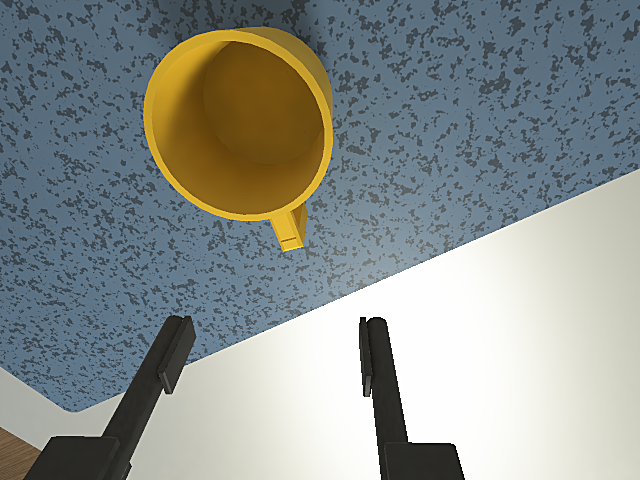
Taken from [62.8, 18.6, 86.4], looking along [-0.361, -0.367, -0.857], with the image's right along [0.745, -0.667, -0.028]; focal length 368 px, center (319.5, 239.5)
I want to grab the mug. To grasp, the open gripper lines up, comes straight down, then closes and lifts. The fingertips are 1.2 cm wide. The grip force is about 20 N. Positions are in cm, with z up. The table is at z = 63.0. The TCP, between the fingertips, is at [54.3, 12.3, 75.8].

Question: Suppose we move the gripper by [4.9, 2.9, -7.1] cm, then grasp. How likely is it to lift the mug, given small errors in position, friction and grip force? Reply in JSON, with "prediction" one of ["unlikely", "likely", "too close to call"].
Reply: {"prediction": "likely"}

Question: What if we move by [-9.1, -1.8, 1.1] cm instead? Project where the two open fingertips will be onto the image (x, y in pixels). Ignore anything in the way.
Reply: [97, 454] and [232, 456]

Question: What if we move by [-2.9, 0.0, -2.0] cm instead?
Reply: [169, 325] and [306, 326]
